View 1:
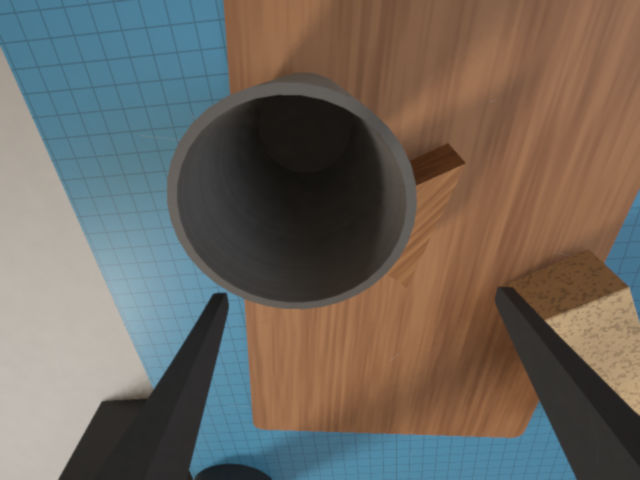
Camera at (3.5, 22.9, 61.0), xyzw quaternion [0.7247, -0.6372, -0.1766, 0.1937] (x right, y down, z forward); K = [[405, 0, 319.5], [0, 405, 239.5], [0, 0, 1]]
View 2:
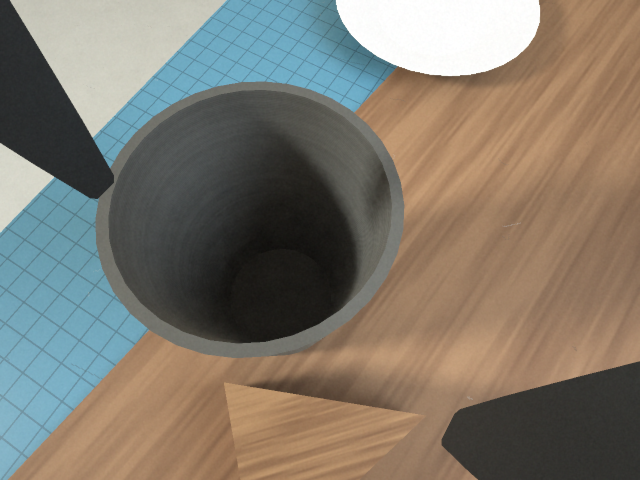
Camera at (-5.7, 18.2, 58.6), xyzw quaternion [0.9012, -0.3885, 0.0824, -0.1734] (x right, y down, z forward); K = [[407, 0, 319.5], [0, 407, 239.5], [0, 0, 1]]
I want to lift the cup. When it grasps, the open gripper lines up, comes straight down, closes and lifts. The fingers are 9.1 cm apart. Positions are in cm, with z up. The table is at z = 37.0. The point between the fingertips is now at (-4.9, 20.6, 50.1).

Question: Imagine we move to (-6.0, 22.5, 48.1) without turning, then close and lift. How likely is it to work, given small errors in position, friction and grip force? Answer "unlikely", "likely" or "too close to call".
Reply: too close to call
